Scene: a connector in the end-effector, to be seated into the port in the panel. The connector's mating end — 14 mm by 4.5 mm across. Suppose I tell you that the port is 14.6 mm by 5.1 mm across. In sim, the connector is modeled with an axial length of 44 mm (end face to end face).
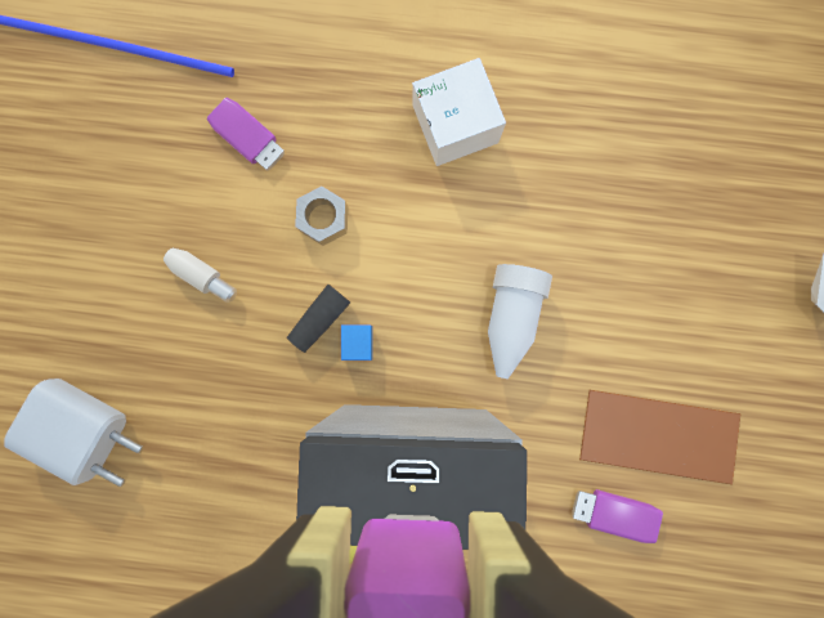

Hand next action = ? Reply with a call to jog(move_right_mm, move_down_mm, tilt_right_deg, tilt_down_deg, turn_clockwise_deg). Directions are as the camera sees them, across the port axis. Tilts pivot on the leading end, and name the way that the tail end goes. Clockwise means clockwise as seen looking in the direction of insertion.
jog(0.0, 0.3, 0, -1, 0)

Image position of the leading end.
(411, 525)

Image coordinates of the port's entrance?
(413, 471)

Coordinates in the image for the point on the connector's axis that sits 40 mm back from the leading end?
(406, 607)

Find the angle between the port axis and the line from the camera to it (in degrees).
11 degrees

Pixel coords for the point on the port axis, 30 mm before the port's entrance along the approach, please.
(412, 493)

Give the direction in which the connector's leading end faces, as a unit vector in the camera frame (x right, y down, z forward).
[0.02, 0.06, 1.00]

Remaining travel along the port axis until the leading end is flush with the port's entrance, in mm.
Hard to tell from nearly end-on: probably 45 to 65 mm. A look from the side would help.

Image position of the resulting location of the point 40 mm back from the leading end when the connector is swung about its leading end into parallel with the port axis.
(408, 603)

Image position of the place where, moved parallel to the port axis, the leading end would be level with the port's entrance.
(413, 470)

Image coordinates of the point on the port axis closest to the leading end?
(411, 526)
